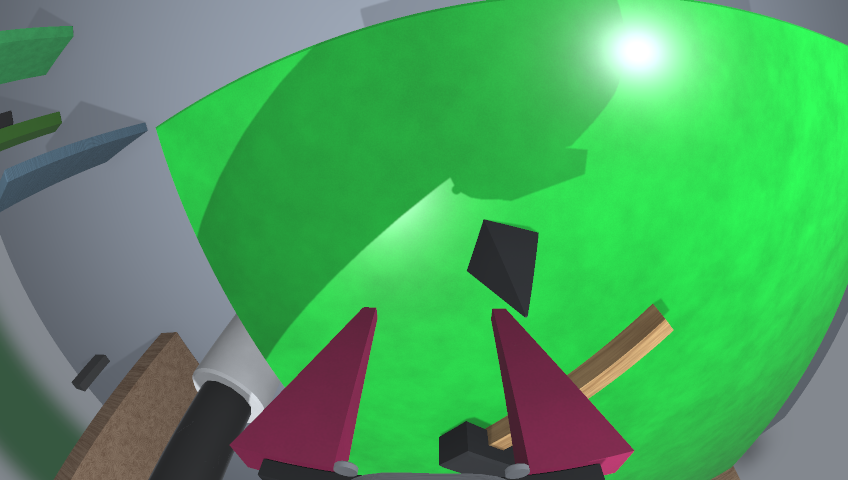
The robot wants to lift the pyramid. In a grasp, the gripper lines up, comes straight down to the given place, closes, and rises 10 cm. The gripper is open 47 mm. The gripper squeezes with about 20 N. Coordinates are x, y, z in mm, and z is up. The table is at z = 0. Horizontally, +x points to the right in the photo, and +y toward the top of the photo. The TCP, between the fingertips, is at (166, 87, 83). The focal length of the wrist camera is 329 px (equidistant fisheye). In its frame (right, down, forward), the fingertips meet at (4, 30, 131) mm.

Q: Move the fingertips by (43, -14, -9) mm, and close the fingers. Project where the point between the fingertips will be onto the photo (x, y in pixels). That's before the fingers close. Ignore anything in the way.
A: (526, 325)

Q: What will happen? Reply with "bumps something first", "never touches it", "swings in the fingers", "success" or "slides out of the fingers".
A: never touches it
